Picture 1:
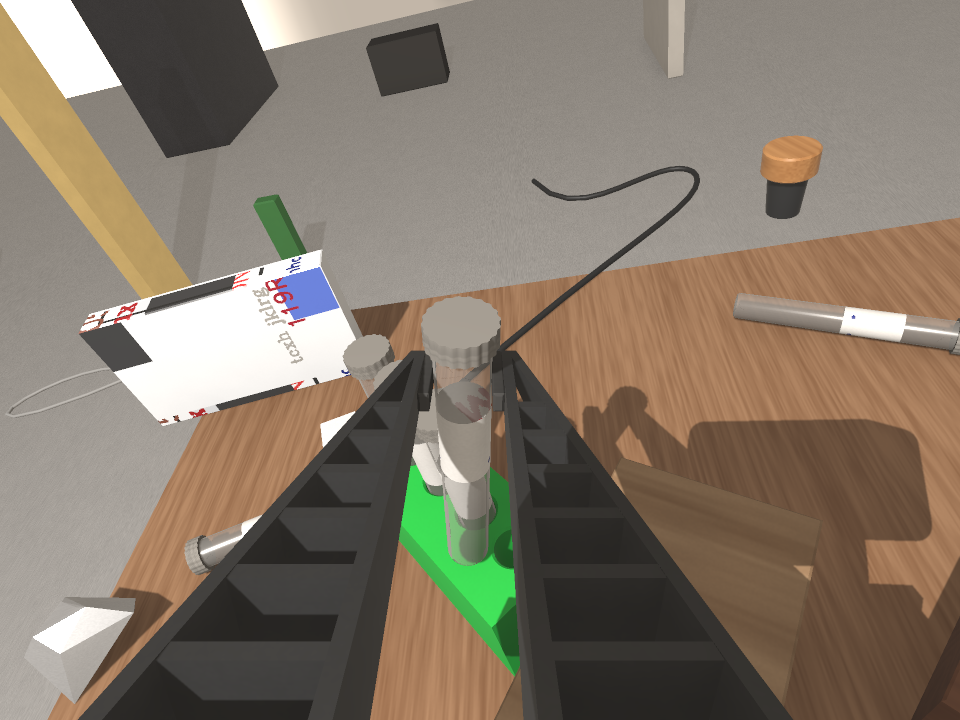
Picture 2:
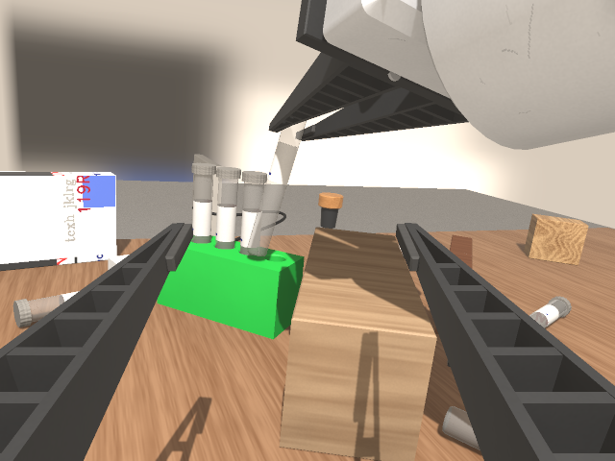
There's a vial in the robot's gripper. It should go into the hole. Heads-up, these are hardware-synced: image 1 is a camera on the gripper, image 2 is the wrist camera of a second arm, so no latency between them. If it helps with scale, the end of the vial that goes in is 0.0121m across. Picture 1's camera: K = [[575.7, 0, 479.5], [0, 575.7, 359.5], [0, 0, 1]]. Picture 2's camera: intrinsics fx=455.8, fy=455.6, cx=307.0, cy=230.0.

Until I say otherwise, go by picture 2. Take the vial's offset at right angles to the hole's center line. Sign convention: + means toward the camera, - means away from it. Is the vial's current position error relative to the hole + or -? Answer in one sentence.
The error is +.

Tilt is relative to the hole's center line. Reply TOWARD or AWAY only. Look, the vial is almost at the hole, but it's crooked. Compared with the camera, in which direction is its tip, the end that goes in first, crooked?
TOWARD

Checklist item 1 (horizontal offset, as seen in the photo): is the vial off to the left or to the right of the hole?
Left

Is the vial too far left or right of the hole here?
left
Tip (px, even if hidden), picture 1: (468, 547)
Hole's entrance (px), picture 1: (514, 546)
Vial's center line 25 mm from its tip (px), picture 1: (466, 503)
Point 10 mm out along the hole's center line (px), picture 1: (508, 529)
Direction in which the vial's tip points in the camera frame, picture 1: [0.00, 0.71, 0.71]
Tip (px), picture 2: (256, 253)
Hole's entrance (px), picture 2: (275, 257)
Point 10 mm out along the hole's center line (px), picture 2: (276, 242)
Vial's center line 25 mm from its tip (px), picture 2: (267, 213)
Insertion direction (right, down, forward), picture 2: [-0.10, 0.96, 0.25]
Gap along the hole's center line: 4.1 mm
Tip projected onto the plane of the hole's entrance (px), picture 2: (255, 259)
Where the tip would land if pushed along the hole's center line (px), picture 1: (471, 554)

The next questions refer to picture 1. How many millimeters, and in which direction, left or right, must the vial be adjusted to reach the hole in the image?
13.0 mm, right

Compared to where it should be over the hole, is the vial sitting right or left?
left
